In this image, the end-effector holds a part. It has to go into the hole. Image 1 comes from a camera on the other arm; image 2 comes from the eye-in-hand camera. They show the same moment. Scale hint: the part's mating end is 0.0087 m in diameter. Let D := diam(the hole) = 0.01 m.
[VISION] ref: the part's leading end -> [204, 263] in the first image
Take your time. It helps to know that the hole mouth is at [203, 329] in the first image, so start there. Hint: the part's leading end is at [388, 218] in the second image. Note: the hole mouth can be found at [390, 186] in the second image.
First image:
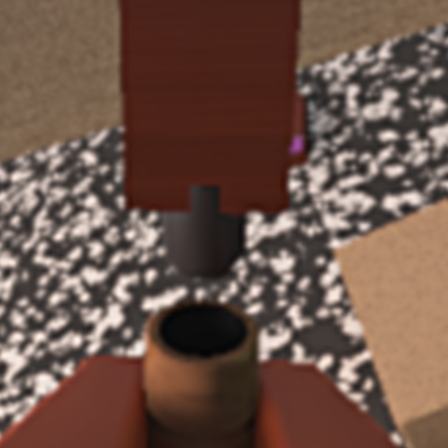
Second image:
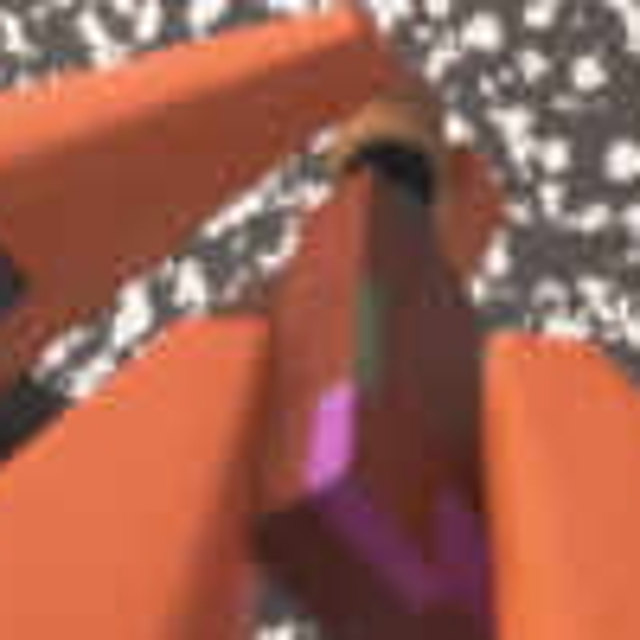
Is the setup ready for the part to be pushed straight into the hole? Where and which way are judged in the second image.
Yes. It's lined up and straight, so slide it straight in.
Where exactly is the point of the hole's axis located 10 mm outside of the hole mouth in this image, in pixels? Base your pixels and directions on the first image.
[204, 251]
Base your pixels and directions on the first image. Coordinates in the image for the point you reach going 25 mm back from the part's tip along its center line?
[209, 36]
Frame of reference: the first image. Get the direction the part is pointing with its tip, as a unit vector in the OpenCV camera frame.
[0.00, 0.90, 0.43]
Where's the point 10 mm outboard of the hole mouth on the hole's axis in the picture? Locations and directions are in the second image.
[388, 224]
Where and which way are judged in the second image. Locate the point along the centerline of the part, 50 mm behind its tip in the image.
[376, 523]
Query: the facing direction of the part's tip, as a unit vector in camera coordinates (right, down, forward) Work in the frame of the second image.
[0.06, -0.25, 0.97]
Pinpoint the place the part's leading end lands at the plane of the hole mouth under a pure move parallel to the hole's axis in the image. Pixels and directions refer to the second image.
[390, 186]
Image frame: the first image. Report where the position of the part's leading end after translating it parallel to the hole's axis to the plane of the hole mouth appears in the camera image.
[203, 329]
